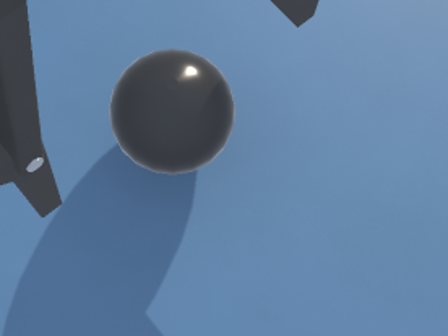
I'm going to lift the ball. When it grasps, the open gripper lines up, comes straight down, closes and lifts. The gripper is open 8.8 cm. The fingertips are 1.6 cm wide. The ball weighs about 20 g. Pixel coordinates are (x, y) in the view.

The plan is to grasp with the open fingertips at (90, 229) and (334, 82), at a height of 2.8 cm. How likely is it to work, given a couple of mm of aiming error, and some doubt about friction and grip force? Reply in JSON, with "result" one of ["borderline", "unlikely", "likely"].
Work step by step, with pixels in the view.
Way in: clear.
The fingers overlap it by 0.6 cm from their tips.
They meet a corner or a slope.
That's too steep for friction to hold.
Answer: {"result": "unlikely"}
